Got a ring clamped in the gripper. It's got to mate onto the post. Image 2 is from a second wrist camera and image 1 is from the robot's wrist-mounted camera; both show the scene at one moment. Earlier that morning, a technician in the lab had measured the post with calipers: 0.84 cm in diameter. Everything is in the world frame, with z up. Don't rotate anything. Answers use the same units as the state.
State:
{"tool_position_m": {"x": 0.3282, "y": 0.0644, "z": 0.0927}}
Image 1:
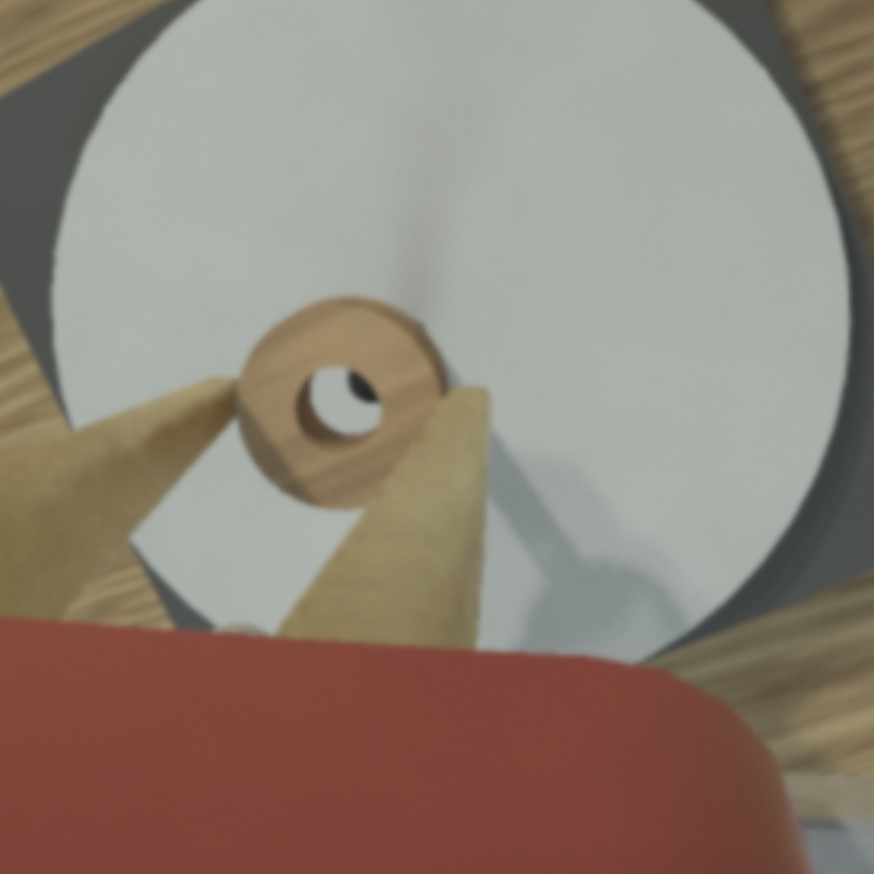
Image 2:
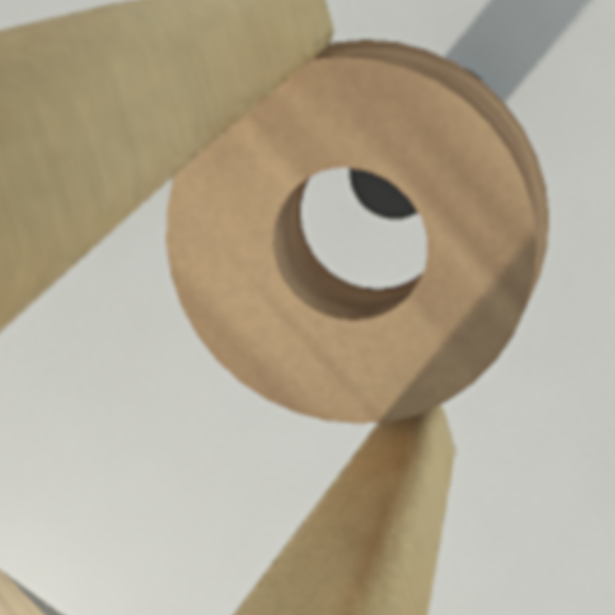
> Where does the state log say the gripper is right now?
{"x": 0.3282, "y": 0.0644, "z": 0.0927}
